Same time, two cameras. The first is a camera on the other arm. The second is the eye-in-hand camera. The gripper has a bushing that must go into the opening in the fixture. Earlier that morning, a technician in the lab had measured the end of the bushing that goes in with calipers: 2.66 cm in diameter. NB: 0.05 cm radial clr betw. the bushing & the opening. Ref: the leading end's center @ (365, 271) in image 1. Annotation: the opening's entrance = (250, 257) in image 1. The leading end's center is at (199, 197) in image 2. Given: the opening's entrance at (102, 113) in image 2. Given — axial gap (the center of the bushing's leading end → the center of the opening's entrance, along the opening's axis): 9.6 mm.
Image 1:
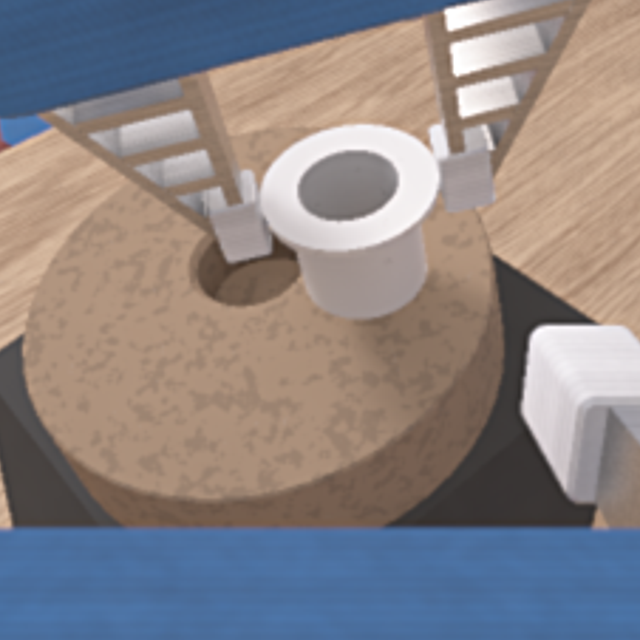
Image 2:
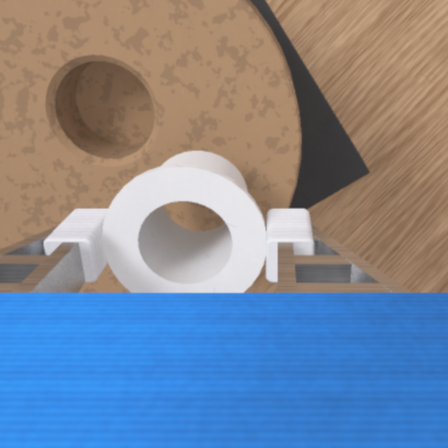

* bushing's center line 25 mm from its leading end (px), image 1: (348, 189)
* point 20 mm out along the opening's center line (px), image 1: (228, 199)
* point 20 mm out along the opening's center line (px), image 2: (73, 131)
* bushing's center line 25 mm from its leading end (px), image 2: (186, 241)
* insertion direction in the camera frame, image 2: [0.00, -0.36, 0.93]
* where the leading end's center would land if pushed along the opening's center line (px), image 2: (204, 184)
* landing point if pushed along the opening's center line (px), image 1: (372, 299)
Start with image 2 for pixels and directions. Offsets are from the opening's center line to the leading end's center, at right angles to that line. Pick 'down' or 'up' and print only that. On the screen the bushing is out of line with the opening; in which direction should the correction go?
up
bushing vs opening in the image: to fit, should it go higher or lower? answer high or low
high
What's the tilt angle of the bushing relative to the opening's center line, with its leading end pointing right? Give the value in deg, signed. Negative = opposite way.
-2
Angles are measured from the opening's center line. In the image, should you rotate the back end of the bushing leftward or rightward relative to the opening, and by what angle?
Leftward, 2°
